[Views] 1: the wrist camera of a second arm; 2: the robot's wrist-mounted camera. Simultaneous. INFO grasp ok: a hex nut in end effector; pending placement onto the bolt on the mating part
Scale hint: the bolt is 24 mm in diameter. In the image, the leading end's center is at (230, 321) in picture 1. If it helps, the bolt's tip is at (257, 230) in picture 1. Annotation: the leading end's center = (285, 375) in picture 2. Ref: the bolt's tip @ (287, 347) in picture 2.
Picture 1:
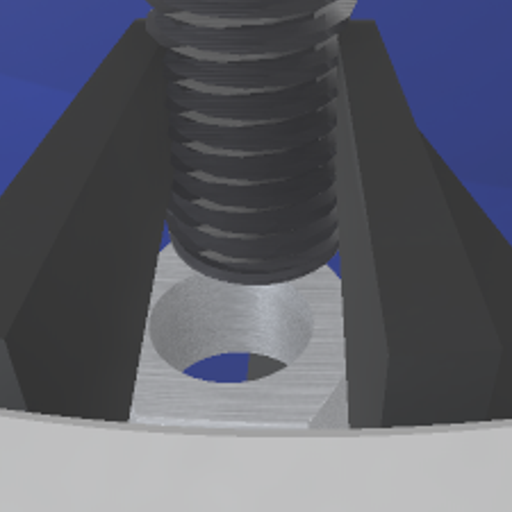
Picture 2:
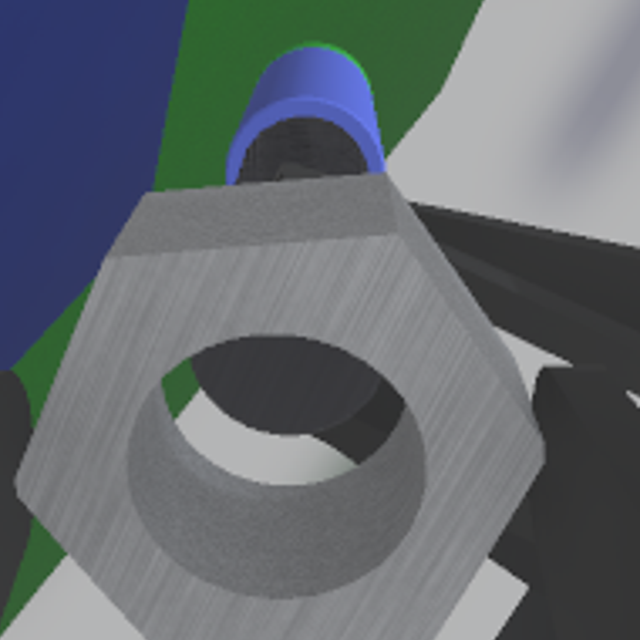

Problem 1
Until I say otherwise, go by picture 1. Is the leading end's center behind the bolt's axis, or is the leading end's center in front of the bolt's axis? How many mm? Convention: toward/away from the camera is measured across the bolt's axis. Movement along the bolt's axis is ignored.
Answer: 1.9 mm behind
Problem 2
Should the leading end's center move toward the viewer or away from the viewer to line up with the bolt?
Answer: toward
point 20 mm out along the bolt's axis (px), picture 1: (261, 332)
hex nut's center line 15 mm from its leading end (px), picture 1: (236, 384)
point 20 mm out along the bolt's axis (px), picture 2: (280, 422)
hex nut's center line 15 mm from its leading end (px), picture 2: (278, 444)
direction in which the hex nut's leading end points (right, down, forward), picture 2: [0.02, -0.31, 0.95]
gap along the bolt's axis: 19.3 mm
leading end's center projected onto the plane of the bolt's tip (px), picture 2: (292, 308)
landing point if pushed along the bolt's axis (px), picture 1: (223, 222)
